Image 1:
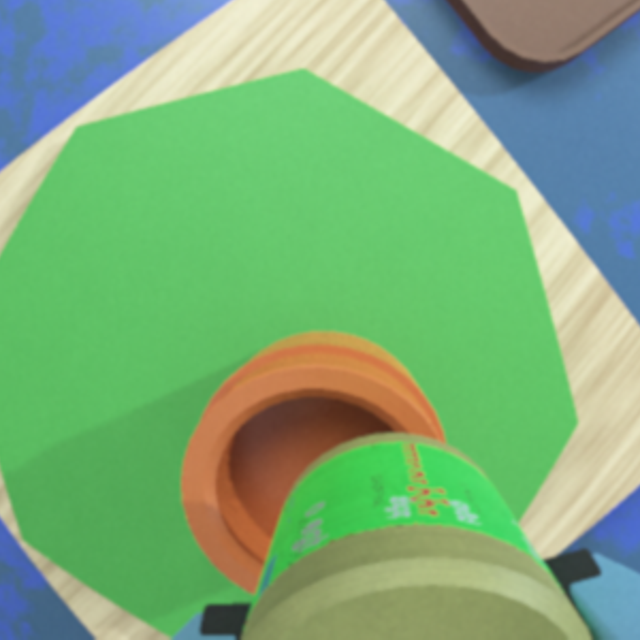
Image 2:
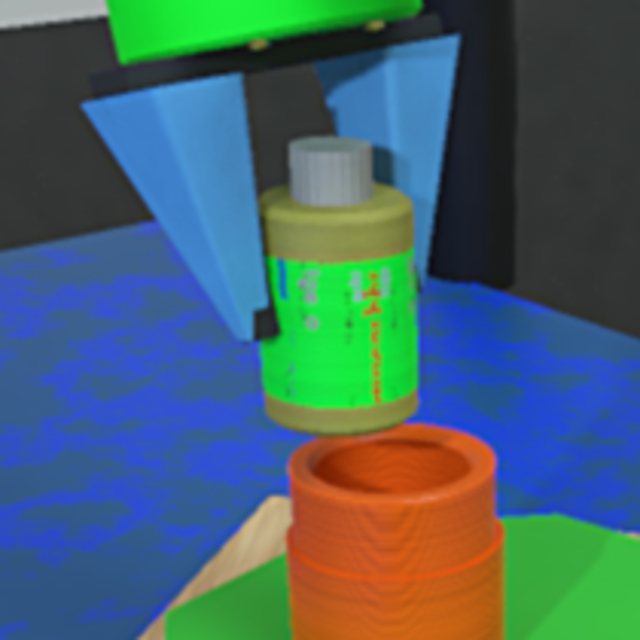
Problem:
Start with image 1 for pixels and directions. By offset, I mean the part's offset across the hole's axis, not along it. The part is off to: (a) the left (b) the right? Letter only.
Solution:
b
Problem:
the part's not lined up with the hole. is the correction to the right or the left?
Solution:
to the left
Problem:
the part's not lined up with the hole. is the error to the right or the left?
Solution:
to the right
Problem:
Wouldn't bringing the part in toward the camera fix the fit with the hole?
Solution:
Yes
